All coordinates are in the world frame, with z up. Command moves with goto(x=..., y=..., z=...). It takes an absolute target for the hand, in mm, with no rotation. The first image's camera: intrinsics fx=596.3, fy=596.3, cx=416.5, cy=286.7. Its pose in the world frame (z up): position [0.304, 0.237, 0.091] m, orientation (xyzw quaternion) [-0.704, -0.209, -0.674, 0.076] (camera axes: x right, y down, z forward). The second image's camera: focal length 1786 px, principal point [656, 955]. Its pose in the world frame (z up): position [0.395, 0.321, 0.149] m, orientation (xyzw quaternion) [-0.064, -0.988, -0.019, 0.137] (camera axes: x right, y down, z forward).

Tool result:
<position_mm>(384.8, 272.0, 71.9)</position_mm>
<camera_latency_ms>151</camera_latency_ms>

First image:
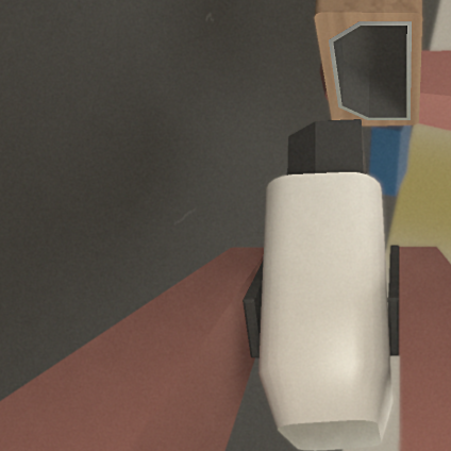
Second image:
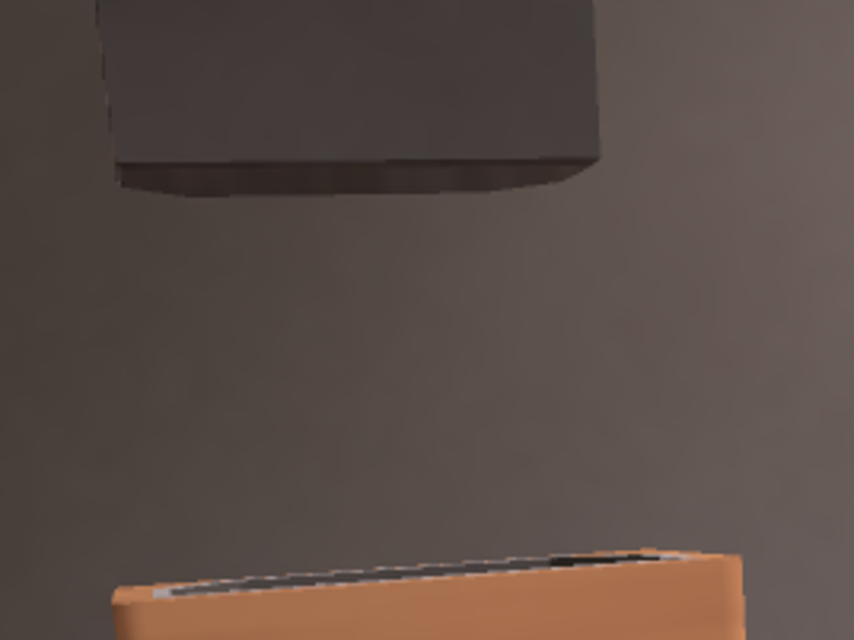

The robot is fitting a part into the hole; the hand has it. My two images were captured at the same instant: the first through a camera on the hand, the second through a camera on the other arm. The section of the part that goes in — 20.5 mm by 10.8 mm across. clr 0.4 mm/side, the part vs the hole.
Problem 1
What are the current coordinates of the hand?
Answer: (384.8, 272.0, 71.9)
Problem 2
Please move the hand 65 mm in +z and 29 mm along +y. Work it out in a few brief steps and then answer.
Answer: Now at (384.8, 272.0, 71.9)
Move by (0.0, 29.0, 65.0)
x: 384.8 + 0.0 = 384.8
y: 272.0 + 29.0 = 301.0
z: 71.9 + 65.0 = 136.9
Final answer: goto(x=384.8, y=301.0, z=136.9)
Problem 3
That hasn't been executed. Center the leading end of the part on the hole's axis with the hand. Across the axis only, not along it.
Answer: goto(x=384.6, y=273.3, z=78.0)
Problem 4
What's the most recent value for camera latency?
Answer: 151 ms
